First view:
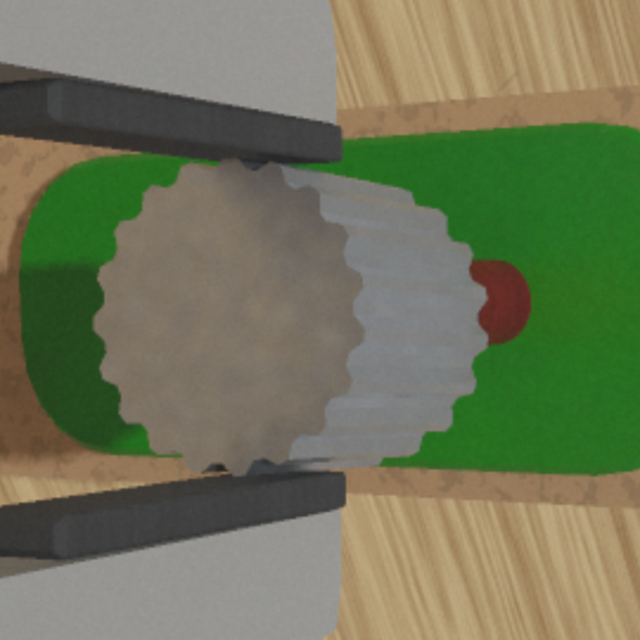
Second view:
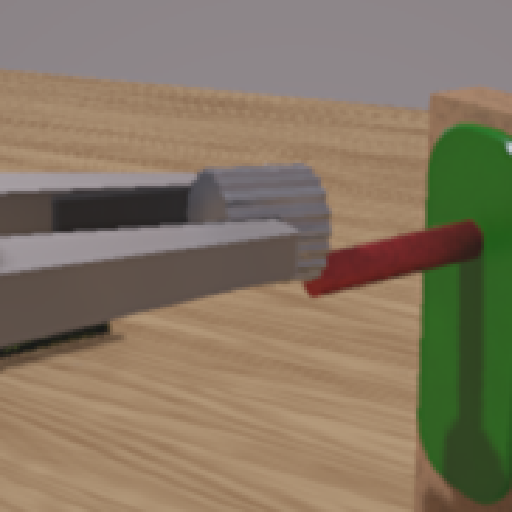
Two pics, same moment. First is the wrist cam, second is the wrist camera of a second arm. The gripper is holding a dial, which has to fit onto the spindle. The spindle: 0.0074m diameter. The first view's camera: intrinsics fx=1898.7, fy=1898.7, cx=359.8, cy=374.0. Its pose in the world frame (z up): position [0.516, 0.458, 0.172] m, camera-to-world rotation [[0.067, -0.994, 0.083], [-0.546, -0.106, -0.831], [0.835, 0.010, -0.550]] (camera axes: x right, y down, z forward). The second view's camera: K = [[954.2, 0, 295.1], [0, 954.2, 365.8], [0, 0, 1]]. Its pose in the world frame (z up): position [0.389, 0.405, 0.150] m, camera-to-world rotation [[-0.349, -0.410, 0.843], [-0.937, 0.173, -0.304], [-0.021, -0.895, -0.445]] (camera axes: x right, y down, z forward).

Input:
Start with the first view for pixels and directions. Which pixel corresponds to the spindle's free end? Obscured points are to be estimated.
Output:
(251, 318)
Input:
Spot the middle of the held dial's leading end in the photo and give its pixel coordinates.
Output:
(359, 324)
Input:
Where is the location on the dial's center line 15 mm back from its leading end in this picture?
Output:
(241, 317)
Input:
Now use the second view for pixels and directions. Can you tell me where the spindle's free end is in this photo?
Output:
(310, 277)
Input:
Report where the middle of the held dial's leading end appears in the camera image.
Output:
(304, 222)
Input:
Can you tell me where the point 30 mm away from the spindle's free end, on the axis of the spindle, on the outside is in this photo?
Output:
(145, 315)
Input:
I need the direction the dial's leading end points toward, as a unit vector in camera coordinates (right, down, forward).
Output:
[0.90, -0.13, 0.42]
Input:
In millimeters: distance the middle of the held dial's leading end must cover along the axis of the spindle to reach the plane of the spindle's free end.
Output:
1.2 mm
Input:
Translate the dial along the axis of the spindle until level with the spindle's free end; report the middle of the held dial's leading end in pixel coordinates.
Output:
(310, 221)
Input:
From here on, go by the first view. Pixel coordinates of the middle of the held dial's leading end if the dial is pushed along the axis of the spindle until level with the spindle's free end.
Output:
(369, 323)
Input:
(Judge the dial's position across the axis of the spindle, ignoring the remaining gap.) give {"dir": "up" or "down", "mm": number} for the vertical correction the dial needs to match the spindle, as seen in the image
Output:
{"dir": "up", "mm": 1.0}
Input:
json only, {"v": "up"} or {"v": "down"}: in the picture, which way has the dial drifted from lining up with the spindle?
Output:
{"v": "down"}
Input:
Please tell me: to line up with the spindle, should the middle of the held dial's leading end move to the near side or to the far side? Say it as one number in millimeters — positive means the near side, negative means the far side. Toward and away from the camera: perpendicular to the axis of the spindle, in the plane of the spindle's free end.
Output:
-9.9
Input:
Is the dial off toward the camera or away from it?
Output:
toward
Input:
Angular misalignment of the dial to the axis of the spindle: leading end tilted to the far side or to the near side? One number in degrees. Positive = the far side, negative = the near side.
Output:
5
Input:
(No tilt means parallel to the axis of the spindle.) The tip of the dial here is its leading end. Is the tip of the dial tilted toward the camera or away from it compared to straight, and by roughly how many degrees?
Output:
Away from the camera, 5°
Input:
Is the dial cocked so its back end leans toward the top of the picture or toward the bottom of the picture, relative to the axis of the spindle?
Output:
Up
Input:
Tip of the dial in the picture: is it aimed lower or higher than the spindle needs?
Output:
lower
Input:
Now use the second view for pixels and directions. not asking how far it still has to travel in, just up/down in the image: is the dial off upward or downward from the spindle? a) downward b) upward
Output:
b
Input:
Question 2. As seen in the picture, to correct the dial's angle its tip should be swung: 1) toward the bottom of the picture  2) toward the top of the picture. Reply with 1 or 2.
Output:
2
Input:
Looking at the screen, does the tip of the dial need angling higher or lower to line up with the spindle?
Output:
Higher
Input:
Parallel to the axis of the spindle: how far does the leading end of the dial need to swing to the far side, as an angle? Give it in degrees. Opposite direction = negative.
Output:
2
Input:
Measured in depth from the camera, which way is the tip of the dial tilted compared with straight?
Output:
Toward the camera
